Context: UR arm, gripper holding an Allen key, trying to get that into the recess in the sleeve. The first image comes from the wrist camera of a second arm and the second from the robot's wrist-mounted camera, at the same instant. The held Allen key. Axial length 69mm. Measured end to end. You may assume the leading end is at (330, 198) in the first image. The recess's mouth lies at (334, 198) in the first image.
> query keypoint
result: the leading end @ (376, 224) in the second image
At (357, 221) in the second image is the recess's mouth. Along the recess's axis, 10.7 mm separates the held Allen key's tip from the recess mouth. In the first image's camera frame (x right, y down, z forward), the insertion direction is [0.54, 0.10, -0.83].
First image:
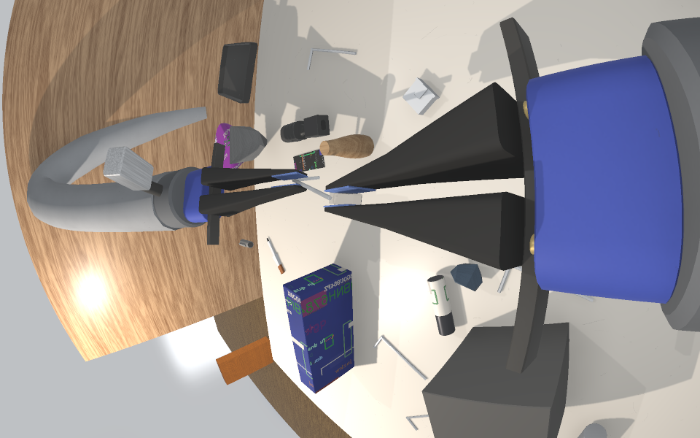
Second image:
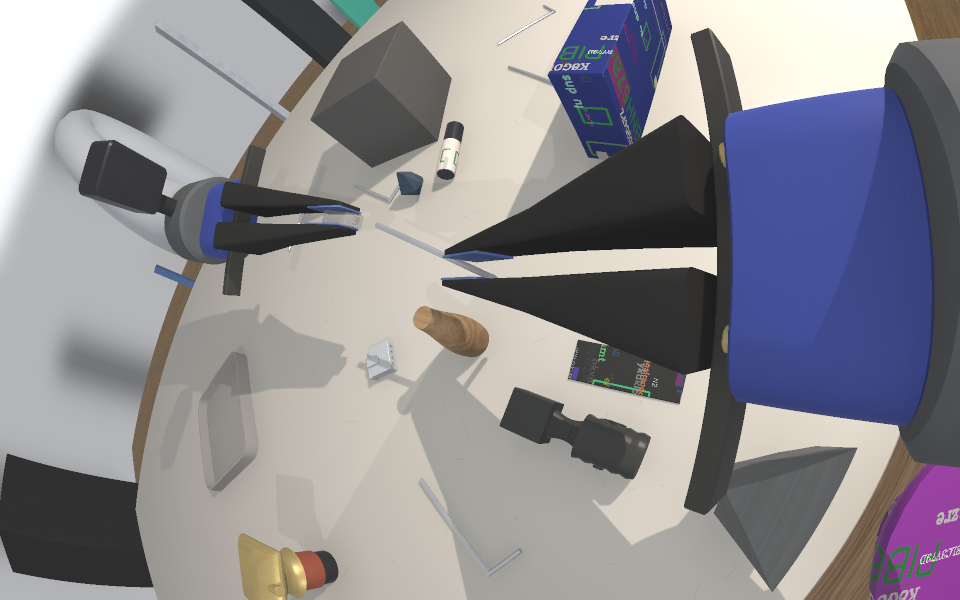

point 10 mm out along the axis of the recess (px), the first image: (326, 198)
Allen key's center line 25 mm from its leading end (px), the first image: (314, 190)
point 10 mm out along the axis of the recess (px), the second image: (372, 223)
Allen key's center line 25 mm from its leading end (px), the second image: (414, 241)
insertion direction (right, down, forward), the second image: [-0.89, -0.23, 0.39]
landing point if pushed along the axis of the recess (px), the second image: (361, 222)
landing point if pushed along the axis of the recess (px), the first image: (338, 198)
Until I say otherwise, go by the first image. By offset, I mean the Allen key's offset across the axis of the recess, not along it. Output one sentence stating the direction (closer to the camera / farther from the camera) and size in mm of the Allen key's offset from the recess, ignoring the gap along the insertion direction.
The Allen key is 3 mm farther from the camera.
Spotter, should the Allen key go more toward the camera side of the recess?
Yes
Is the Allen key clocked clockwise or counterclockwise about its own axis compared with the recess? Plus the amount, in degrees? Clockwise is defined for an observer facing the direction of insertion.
Hard to tell from this view: probably between 44 deg clockwise and 9 deg counterclockwise. A closer look or another angle would help.
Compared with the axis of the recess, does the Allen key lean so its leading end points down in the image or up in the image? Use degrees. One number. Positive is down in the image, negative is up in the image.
+12
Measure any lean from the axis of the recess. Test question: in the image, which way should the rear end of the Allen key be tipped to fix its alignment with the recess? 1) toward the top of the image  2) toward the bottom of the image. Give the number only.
2
